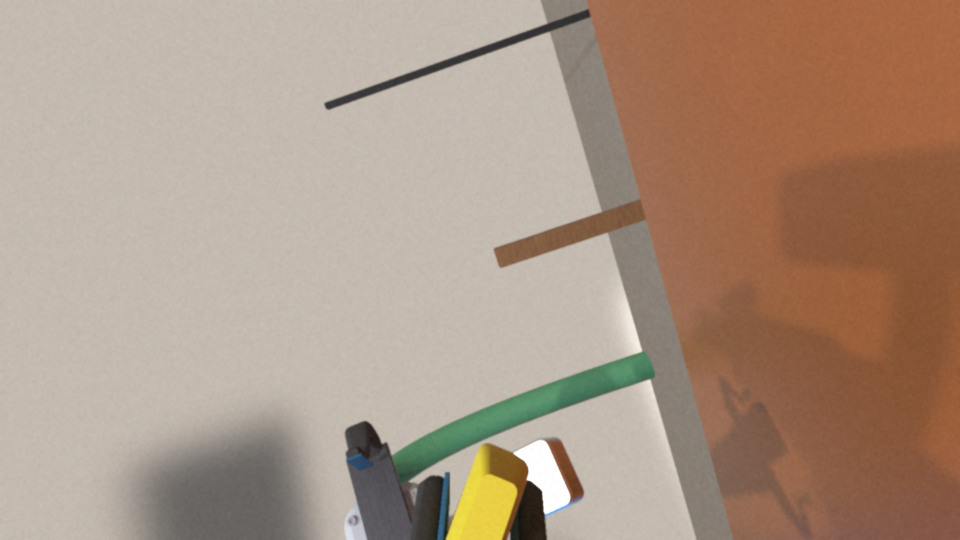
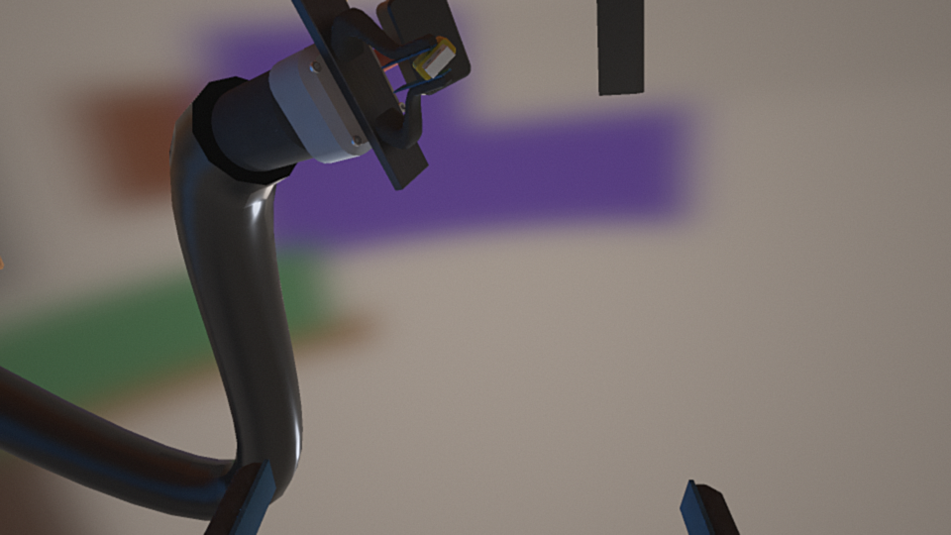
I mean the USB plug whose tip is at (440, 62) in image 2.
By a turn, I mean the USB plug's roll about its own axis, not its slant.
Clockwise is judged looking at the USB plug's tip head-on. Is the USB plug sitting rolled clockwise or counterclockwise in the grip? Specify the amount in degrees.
19° counterclockwise
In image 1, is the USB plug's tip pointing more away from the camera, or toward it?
away
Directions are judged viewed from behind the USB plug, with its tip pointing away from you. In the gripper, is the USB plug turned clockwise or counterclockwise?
clockwise
